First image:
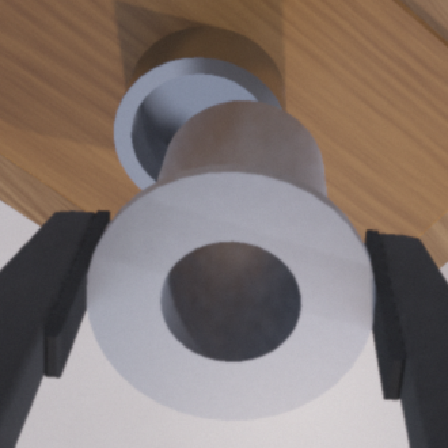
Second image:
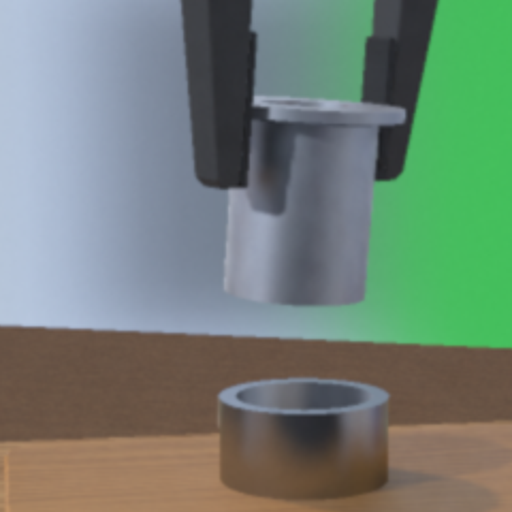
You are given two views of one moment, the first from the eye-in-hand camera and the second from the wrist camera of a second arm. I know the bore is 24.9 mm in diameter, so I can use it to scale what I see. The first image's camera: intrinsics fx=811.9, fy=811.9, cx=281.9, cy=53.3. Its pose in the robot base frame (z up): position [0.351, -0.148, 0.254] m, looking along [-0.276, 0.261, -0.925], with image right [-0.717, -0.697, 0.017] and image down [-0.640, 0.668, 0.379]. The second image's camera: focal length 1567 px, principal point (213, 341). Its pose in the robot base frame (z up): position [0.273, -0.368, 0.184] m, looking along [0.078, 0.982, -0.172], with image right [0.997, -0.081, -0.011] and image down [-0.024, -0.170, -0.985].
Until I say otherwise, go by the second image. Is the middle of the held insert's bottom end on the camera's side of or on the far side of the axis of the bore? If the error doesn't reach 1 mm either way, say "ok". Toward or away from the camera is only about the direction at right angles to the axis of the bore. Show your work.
The second image: leading end at (294, 292), bore at (303, 395)
The first image: leading end at (243, 175), bore at (201, 137)
Let g be the gap along the axis, d the offset away from the second image's camera, and s the offset to the right in the second image
s ≈ -1.7 mm
In the second image it looks 18.0 mm out along the axis: 0.98 g + 0.21 d = 18.0
In the first image it looks 7.3 mm across the axis (right is positive): -0.67 d - 0.75 s = 7.3
Solving: g = 20.3 mm, d = -9.0 mm
=> Camera's side
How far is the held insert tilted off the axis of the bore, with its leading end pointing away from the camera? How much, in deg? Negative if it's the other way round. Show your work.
If it were straight, the held insert would be seen about 82° from end-on
It's seen about 80° from end-on
Its back end leans 82 - 80 = 2° towards the camera, so its leading end points away from the camera
=> +2
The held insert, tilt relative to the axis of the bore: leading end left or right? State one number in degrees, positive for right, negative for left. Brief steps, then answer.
Leading end at (294, 292)
30 mm back along its center line: (306, 120)
If it were straight, that would be at (293, 119)
The difference has a component of 12.4 px right
At about 5.85 px/mm, that's 12.4 / 5.85 = 2.1 mm
Its back end leans asin(2.1 / 30) = 4° that way, so its leading end points left
=> -4
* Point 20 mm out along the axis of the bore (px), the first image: (191, 199)
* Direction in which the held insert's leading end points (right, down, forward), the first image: [0.00, -0.31, 0.95]
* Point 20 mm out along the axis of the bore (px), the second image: (303, 287)
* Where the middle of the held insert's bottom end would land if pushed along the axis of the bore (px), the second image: (294, 406)
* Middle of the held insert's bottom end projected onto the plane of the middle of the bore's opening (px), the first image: (246, 115)
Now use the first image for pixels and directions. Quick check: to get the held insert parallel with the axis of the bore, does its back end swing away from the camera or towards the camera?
Away
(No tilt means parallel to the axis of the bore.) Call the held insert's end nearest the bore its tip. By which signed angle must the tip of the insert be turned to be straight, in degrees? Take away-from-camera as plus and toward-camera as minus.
-4°
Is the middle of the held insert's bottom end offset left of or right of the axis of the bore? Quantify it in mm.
Right, 7.6 mm
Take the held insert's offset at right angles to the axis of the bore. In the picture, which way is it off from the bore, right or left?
right
